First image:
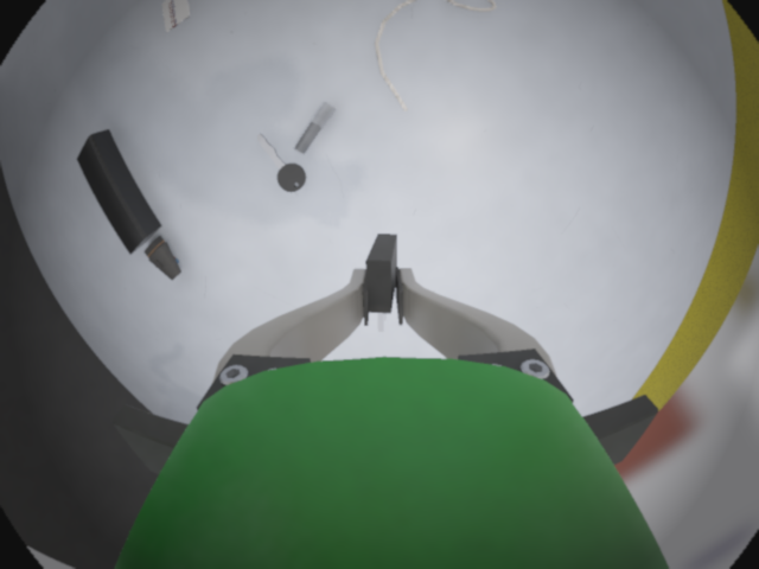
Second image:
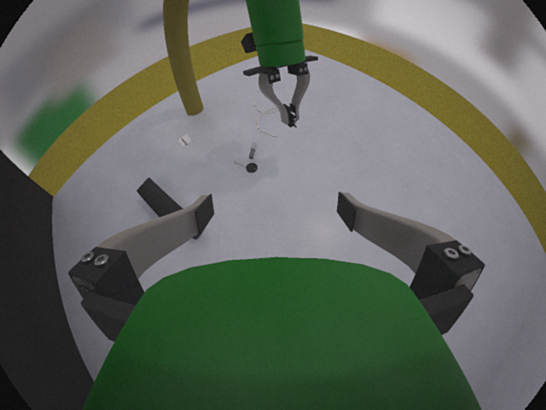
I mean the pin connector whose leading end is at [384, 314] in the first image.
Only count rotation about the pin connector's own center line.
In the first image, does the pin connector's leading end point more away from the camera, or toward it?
Away
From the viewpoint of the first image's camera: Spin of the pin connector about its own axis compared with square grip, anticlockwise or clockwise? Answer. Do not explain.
Clockwise
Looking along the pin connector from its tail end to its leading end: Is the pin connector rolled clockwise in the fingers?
Yes
